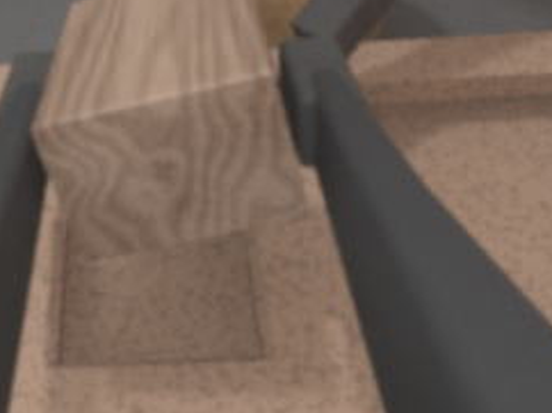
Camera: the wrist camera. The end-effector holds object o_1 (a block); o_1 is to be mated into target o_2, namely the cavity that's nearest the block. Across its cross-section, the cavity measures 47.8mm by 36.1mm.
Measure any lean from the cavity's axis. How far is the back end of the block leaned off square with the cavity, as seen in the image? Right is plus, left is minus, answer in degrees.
-12°
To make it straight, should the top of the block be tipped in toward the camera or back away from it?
It should be tipped 15 degrees in toward the camera.
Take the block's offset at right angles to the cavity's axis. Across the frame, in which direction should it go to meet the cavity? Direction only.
left
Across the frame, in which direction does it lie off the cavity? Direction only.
right
